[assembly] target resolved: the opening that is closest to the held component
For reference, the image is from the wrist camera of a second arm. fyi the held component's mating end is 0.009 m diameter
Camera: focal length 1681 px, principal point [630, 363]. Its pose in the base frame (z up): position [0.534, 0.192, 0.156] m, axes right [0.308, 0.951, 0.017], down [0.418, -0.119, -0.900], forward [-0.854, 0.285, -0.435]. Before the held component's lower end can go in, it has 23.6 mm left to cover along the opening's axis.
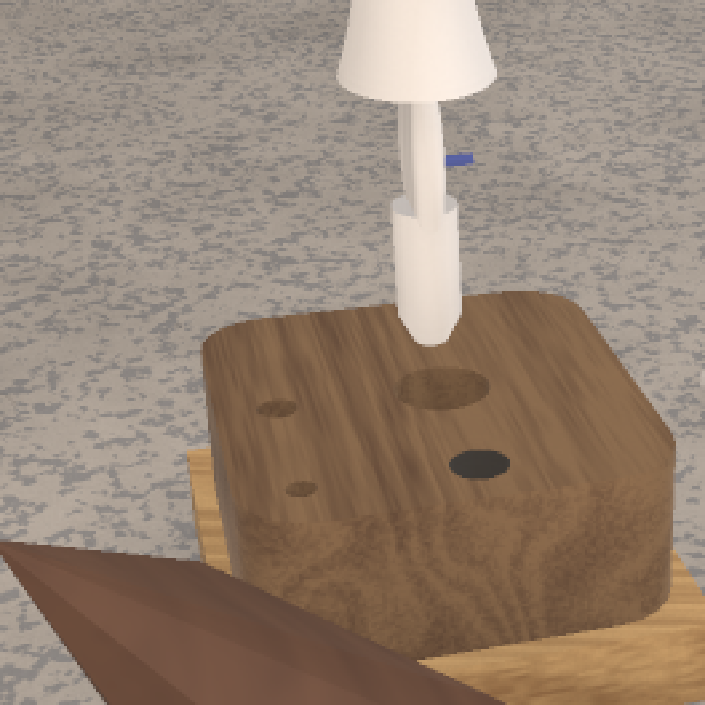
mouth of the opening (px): [479, 464]
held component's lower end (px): [431, 337]
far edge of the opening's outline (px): [478, 449]
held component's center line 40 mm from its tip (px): [416, 64]
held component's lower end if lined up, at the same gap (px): [476, 321]
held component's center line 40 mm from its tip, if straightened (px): [420, 59]

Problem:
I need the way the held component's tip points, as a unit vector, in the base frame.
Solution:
[-0.04, 0.02, -1.00]

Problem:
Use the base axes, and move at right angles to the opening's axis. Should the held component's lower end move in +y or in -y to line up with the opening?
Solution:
+y

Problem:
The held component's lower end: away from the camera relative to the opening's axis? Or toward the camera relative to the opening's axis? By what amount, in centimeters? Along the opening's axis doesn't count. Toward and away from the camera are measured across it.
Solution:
toward, 0.52 cm

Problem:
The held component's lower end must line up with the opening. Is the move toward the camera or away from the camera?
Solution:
away

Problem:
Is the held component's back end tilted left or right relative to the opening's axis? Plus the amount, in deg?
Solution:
left, 1 deg

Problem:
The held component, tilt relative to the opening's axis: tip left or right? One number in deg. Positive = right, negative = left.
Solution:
1

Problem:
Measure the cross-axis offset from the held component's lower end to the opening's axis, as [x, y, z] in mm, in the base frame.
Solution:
[-3.8, 7.3, 0.0]

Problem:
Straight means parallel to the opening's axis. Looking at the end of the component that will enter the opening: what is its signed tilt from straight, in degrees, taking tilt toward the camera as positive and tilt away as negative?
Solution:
-3°

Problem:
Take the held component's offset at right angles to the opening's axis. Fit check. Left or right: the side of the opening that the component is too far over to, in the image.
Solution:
Left

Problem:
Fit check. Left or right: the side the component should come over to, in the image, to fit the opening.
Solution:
Right
